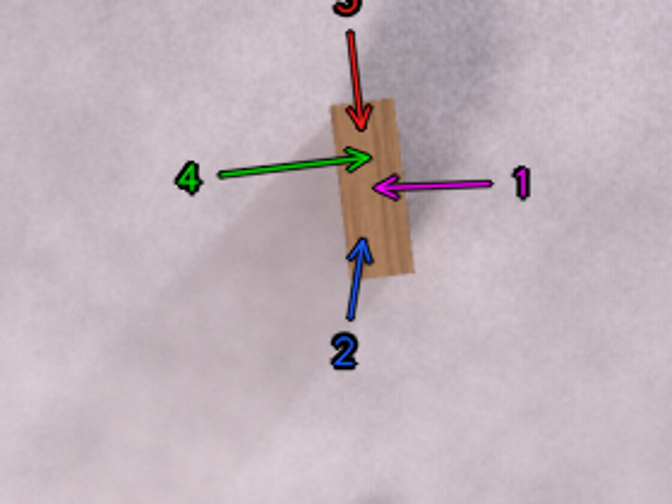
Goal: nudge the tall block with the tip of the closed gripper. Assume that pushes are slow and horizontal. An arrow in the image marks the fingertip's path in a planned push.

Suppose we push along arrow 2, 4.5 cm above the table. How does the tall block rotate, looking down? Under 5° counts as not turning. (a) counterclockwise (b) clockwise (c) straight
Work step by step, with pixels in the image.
The push goes from [350, 318] to [362, 240].
In the image, it goes mostly up.
The center of mass is at [371, 186].
The push's line passes through the center of mass.
Pushing up, through the center of mass, slides it with almost no turn.
Answer: c
